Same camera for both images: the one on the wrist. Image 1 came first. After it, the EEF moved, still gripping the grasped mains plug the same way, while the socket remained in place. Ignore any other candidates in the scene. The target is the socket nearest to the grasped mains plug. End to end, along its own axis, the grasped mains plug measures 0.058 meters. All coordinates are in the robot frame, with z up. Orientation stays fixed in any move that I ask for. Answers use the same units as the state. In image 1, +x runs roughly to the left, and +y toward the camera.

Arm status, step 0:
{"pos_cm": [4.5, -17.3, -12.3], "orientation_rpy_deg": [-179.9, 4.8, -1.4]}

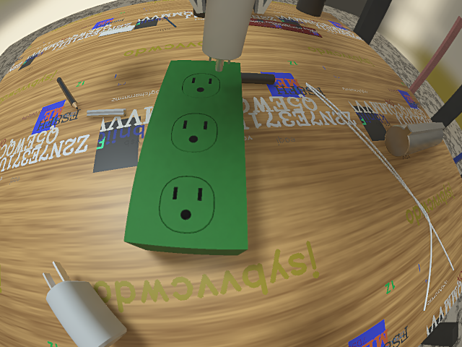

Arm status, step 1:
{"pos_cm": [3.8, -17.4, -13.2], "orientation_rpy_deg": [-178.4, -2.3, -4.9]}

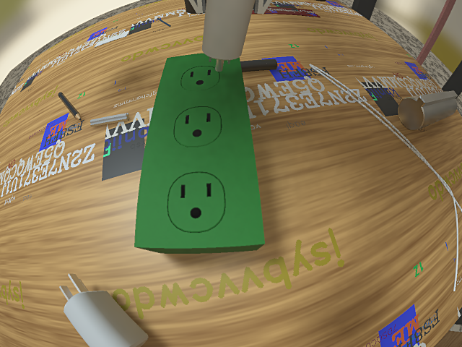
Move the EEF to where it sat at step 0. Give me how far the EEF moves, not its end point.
[0.7, 0.1, 0.9]
